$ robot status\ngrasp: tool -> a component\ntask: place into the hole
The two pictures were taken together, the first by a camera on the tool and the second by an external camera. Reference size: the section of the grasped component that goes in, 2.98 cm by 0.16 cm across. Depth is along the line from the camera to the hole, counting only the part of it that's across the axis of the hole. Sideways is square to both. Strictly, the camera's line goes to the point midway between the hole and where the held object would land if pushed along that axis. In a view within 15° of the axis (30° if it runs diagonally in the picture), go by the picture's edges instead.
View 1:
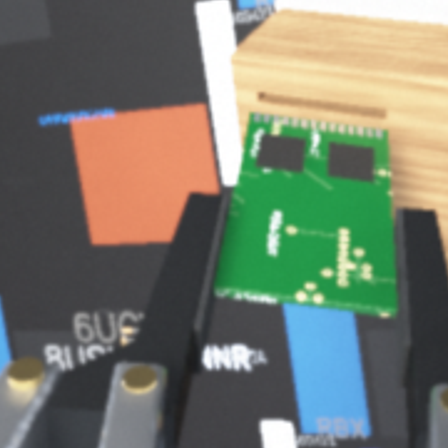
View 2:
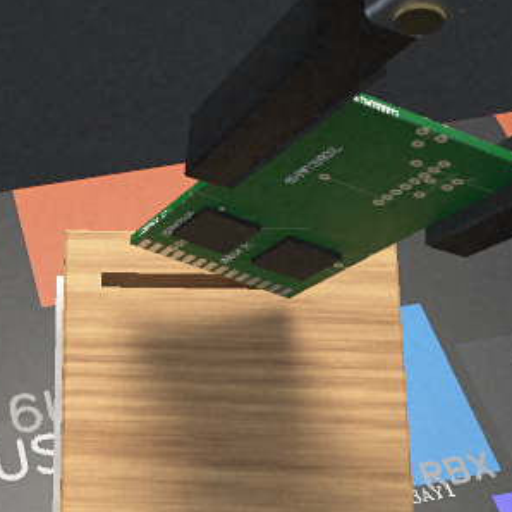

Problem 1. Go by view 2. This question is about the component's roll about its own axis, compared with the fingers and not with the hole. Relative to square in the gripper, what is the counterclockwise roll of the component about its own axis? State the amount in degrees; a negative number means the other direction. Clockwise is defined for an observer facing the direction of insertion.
-3.9
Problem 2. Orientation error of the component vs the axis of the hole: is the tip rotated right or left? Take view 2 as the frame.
Left
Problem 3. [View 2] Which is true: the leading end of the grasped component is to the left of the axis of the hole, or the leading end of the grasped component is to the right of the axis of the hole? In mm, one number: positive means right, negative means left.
2.4
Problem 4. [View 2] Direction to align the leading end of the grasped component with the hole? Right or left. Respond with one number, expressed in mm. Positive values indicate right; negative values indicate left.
-2.4
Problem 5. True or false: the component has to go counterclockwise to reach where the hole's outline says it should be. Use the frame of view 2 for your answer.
True.
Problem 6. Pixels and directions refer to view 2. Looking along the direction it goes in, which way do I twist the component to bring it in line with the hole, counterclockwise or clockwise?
Twist it 11.3° counterclockwise.
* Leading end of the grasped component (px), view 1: (318, 123)
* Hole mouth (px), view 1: (320, 105)
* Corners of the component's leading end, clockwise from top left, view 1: (249, 110), (388, 129), (386, 135), (249, 117)
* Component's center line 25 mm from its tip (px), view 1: (313, 188)
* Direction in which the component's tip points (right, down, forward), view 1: [0.02, -0.52, 0.85]
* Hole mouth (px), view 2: (190, 280)
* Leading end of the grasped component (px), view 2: (210, 267)
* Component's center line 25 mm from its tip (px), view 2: (288, 217)
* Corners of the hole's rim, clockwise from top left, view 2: (101, 272), (281, 274), (281, 289), (101, 287)
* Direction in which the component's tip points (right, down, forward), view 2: [-0.29, 0.25, 0.92]
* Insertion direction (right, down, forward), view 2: [0.05, 0.28, 0.96]
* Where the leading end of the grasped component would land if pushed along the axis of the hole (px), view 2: (205, 281)
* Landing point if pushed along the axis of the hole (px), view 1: (331, 107)
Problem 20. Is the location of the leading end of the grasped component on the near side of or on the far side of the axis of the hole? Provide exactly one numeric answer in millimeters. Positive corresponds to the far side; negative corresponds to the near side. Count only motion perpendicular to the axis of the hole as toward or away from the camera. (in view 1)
-1.4
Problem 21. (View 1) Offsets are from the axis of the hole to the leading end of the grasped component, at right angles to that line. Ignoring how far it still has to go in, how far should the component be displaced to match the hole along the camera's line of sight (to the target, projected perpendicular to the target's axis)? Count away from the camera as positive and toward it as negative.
+1.4 mm
